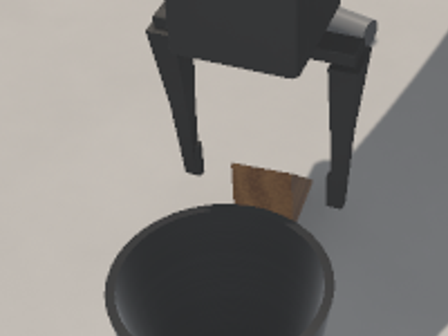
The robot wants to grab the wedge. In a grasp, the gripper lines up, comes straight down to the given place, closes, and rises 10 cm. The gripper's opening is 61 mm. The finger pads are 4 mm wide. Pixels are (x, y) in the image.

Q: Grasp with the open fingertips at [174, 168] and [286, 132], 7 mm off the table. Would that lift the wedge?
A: No.
